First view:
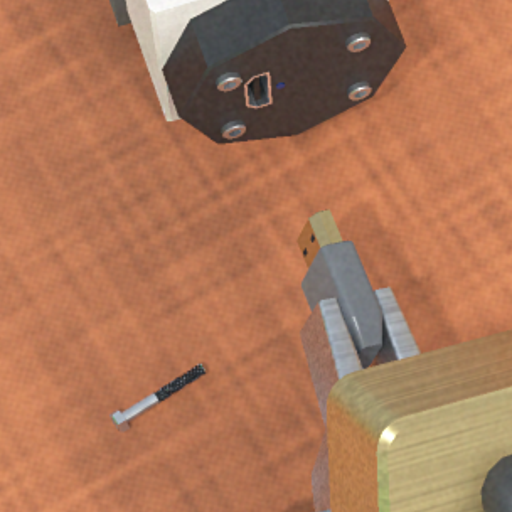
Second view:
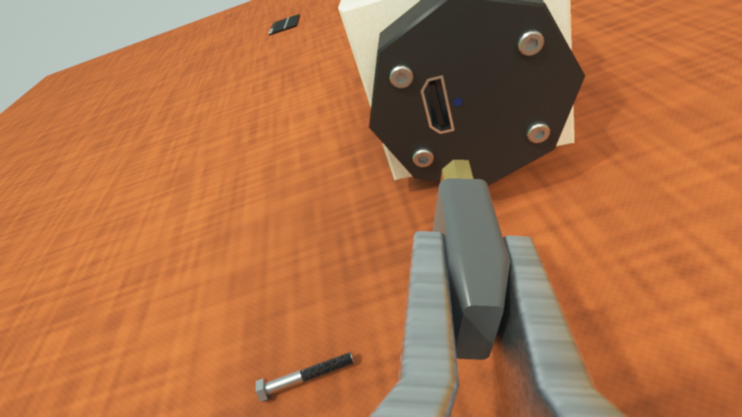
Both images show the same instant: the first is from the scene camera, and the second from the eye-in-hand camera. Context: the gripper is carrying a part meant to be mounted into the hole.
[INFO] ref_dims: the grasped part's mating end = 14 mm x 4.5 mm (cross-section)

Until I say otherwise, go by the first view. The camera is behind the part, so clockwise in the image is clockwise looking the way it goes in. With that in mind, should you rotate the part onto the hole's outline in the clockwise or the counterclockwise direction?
Rotate it in the counterclockwise direction.
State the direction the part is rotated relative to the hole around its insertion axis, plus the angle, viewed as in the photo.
clockwise, 18°
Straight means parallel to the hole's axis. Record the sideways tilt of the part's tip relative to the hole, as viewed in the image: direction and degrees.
Left, 2°
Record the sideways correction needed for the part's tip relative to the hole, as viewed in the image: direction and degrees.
Right, 2°
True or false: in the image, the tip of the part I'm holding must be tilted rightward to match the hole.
True
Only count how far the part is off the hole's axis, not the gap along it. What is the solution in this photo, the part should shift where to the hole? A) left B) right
A
